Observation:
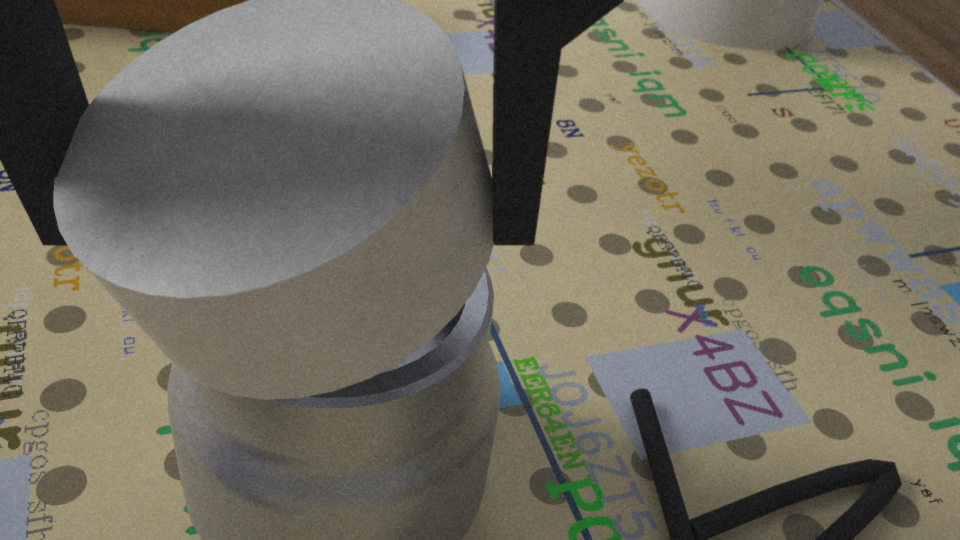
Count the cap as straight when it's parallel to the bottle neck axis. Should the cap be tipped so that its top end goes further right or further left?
right
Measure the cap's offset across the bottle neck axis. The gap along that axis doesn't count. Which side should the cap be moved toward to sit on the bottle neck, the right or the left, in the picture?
right
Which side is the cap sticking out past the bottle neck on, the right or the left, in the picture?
left
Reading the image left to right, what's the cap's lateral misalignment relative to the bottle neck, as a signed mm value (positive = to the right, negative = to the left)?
-3.1 mm
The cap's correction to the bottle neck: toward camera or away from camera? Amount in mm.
Away from camera, 0.7 mm.
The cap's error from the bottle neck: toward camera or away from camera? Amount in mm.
Toward camera, 0.7 mm.
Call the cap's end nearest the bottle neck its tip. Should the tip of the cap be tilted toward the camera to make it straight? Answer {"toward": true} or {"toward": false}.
{"toward": true}
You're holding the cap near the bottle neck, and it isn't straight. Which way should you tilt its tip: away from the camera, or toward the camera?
toward
